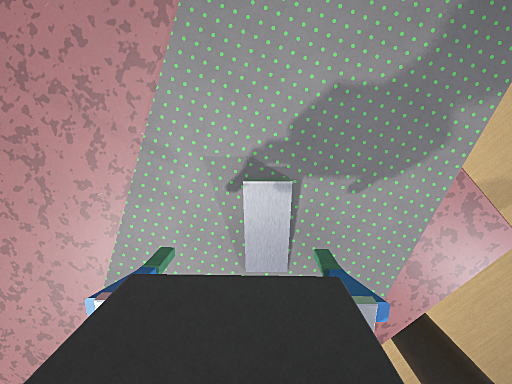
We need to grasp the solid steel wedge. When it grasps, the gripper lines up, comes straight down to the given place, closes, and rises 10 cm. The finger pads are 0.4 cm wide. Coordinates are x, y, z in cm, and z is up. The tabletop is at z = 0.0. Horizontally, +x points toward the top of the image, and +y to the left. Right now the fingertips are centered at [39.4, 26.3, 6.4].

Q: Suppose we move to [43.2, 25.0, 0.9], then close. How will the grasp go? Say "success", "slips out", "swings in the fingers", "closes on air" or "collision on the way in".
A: success
